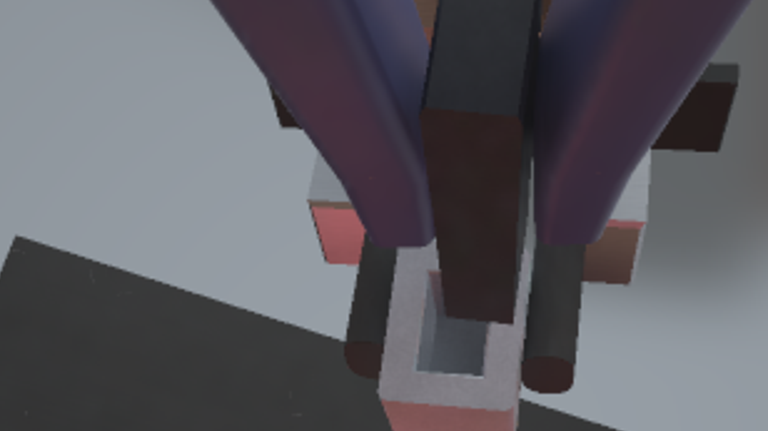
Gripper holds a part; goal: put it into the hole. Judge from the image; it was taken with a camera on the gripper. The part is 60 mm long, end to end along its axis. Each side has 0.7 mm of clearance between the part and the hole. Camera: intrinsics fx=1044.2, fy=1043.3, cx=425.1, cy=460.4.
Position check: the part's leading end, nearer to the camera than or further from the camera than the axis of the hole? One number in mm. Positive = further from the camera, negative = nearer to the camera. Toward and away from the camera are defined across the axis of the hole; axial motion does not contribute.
-2
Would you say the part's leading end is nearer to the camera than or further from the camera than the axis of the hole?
nearer
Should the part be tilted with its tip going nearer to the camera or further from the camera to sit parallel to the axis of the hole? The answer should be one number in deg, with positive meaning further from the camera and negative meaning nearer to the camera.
-4
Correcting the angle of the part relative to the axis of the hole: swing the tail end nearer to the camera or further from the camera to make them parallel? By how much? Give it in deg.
further, 4°
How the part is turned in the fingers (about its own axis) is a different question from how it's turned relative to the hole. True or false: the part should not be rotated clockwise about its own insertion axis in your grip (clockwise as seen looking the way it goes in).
True
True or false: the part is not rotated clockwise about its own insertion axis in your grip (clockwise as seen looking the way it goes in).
False
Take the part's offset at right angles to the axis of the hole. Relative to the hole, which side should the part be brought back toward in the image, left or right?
Left
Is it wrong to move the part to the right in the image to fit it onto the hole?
Yes
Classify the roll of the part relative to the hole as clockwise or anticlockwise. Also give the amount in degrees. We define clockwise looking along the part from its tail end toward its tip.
clockwise, 2°
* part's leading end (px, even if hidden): [487, 269]
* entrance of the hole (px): [454, 323]
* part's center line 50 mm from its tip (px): [483, 93]
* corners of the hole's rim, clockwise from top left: [428, 272], [493, 277], [481, 375], [415, 369]
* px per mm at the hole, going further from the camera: 5.1
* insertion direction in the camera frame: [0.09, 0.27, 0.96]
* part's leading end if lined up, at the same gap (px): [445, 261]
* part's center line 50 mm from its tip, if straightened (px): [472, 69]
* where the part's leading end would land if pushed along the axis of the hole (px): [491, 330]
